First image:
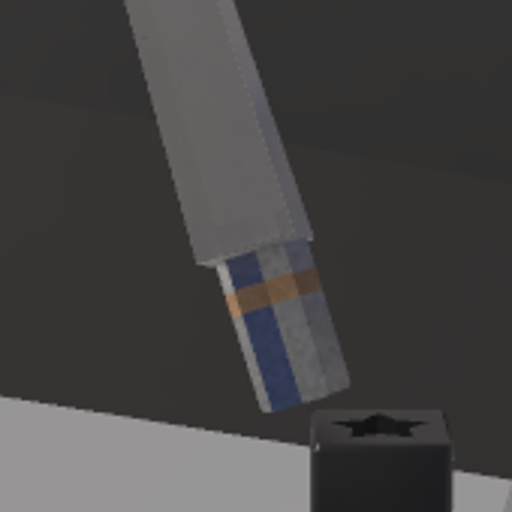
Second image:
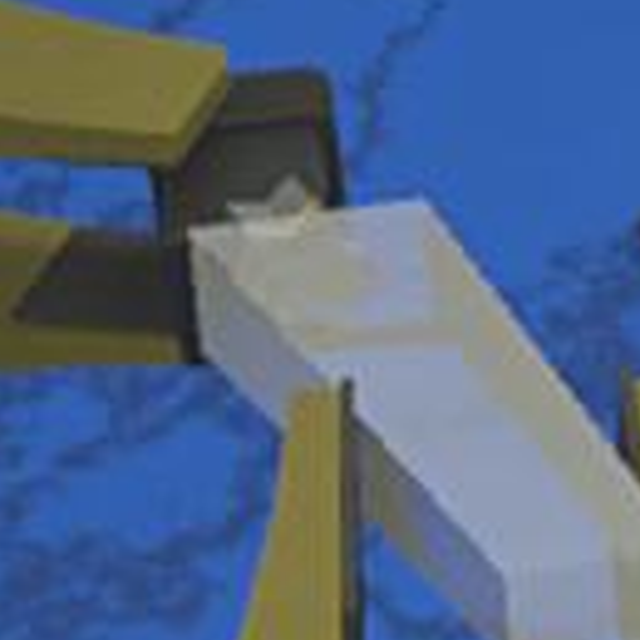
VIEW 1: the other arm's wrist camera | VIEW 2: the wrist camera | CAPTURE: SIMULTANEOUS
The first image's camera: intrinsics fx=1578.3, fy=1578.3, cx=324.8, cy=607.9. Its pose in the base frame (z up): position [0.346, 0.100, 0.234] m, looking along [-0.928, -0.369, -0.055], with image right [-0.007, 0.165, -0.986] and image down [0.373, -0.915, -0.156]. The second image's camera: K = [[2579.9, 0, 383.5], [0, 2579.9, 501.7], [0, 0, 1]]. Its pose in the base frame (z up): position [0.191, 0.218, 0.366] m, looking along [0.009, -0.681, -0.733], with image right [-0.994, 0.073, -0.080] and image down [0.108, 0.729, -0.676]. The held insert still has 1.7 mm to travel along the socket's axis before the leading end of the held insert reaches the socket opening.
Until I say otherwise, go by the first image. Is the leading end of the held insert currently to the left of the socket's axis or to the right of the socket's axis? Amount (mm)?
7 mm left
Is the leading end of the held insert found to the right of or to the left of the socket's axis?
left
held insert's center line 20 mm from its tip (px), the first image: (241, 194)
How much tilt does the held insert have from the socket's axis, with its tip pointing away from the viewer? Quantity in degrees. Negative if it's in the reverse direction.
-11.4
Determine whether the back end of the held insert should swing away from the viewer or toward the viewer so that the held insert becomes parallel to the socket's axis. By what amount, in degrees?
11.4° toward
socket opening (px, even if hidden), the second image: (254, 298)
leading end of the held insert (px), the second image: (276, 232)
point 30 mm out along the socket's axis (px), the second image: (265, 523)
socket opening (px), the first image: (380, 426)
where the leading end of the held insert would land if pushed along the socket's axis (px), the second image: (275, 221)
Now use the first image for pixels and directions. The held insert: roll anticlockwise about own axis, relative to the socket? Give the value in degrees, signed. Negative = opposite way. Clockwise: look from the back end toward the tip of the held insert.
-3.7
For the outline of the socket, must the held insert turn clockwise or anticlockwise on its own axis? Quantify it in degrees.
3.7° anticlockwise
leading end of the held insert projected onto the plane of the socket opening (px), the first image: (305, 419)
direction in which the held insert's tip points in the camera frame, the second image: [-0.22, -0.31, 0.92]
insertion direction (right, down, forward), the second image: [-0.07, -0.61, 0.79]
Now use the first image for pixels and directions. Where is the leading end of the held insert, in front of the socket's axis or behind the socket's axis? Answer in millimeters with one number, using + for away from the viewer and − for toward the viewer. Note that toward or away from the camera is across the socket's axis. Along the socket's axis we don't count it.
3
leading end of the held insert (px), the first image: (305, 401)
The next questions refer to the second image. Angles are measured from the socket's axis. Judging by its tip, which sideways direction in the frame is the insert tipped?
Left
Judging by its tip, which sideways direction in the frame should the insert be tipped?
Right
